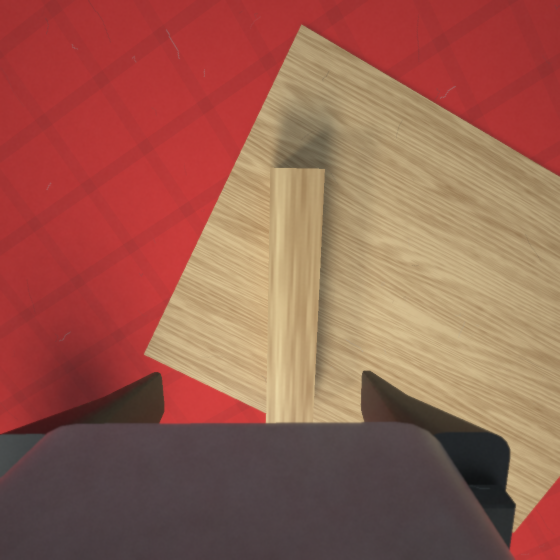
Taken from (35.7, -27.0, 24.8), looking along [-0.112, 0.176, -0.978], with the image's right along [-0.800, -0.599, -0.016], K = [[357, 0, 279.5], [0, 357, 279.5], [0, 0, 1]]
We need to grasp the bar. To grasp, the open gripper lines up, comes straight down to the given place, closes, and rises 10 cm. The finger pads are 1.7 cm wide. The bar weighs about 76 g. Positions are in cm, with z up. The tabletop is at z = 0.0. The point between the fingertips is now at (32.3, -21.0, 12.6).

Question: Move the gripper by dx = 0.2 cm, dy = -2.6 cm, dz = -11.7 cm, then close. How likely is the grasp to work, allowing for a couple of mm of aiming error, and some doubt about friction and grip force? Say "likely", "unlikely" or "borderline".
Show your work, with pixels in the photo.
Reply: Open fingertips: (239, 275) and (348, 273)
Their height above the table: 0.9 cm
Way in: clear.
The fingers overlap it by 1.3 cm from their tips.
Width at the pads: 3.3 cm
Once gripped, the pads press on it head-on.
Weight: about 76 g
Center of mass: (292, 303), 2.0 cm horizontally from the middle of where it's gripped
The pads can hold that.
Answer: likely
